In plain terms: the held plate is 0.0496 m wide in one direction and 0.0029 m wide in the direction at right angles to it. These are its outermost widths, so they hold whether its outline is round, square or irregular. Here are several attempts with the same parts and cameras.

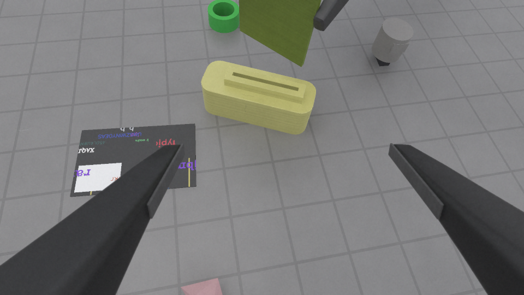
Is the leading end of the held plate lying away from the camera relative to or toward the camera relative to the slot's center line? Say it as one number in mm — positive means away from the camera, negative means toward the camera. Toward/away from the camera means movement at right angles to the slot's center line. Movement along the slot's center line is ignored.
+6.4

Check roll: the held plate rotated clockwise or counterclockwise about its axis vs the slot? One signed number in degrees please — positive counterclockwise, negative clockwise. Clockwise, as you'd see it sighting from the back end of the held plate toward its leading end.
-20

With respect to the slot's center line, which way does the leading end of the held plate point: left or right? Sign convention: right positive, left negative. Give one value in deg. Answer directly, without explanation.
+1
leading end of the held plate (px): (271, 47)
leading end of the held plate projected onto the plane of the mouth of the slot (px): (267, 75)
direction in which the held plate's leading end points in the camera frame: [-0.04, 0.35, 0.94]
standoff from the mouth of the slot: 27.4 mm

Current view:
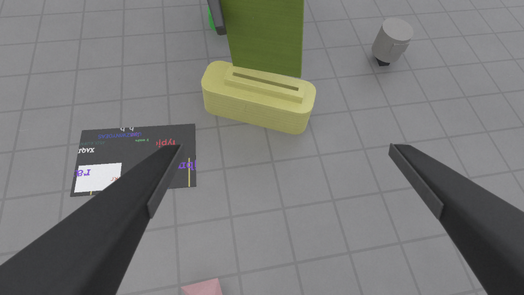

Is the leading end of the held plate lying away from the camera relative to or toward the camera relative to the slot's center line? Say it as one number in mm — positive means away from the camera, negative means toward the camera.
-0.1

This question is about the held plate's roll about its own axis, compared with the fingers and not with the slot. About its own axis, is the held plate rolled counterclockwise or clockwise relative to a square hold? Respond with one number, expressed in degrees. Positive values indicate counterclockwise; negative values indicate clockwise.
-26

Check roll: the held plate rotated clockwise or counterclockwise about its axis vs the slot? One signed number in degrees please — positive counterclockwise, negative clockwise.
-4

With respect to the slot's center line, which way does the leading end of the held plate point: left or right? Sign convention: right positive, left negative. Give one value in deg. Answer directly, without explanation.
+8
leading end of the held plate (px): (266, 70)
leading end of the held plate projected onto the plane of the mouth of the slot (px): (265, 81)
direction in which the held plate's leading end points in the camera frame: [0.08, 0.53, 0.84]
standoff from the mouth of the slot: 11.7 mm

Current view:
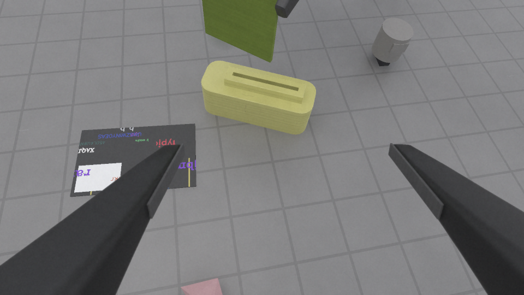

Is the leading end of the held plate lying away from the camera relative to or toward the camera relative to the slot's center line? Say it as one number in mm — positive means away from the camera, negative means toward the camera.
+3.9

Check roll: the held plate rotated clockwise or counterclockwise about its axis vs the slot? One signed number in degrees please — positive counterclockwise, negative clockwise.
-15

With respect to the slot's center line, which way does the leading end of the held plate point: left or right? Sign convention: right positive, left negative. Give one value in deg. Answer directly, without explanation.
0
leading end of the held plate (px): (238, 46)
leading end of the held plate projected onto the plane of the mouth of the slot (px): (238, 75)
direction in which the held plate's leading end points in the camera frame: [-0.07, 0.49, 0.87]
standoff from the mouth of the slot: 28.2 mm

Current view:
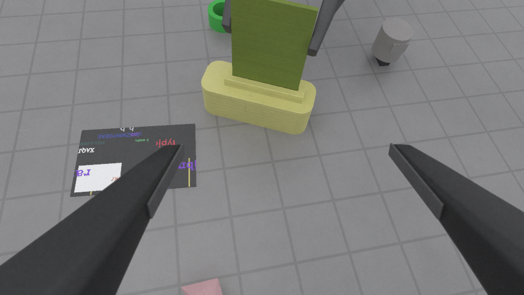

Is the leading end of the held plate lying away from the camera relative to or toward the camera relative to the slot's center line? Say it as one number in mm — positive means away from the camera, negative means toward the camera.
0.0

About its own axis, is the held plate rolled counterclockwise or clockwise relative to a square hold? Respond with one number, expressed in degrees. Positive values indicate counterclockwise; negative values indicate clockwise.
+4

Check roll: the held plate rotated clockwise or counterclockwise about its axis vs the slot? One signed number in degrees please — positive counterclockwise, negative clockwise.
0

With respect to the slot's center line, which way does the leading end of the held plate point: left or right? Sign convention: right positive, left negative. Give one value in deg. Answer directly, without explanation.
0
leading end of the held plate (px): (265, 81)
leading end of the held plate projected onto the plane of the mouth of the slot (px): (265, 81)
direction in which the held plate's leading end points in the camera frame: [-0.07, 0.49, 0.87]
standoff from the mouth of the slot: 0.2 mm

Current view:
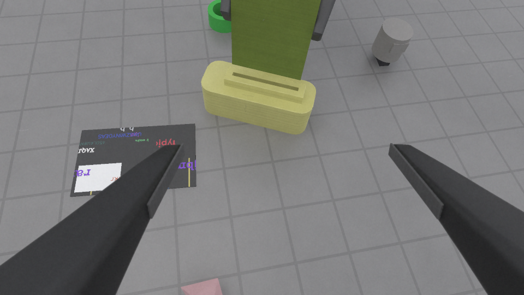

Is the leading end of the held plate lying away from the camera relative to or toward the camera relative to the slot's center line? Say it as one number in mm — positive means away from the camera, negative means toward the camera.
0.0

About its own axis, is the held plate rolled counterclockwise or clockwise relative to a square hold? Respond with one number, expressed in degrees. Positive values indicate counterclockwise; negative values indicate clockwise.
0

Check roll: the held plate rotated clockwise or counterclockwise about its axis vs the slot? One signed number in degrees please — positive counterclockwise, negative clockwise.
0

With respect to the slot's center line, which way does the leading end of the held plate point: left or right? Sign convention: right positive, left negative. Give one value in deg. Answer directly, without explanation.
0
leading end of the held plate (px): (266, 70)
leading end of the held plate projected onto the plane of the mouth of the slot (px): (265, 81)
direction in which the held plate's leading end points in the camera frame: [-0.07, 0.49, 0.87]
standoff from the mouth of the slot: 11.3 mm

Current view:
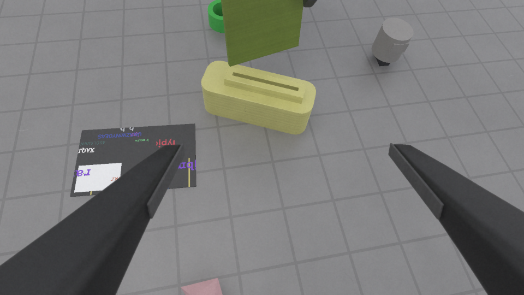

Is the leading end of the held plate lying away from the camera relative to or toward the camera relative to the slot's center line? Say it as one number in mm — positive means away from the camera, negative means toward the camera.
-0.7

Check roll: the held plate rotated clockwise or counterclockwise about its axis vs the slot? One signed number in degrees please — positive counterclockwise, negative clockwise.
+38

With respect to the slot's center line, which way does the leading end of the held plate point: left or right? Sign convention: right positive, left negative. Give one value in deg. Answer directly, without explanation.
+4
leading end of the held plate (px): (264, 55)
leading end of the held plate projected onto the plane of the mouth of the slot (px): (261, 81)
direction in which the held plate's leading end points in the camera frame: [0.00, 0.55, 0.84]
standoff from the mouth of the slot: 26.7 mm
